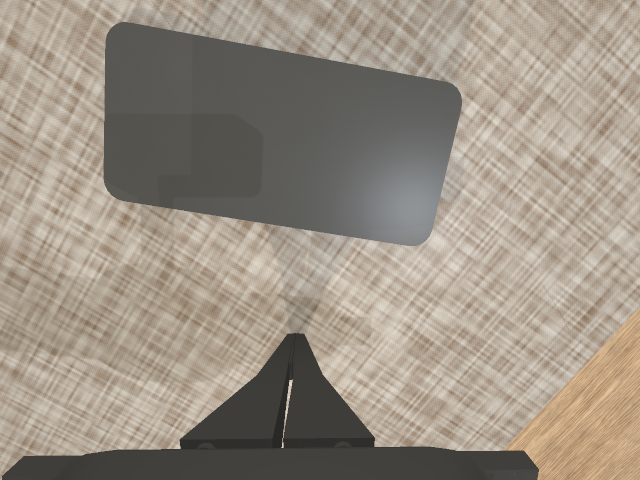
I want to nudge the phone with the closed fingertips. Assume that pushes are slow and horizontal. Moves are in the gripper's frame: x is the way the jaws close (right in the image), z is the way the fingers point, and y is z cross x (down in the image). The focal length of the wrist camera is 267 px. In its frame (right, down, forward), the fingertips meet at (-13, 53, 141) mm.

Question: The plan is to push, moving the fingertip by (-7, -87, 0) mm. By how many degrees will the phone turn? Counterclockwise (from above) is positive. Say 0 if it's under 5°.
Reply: 0

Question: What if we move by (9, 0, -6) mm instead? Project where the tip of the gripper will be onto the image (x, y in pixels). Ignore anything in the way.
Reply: (312, 346)
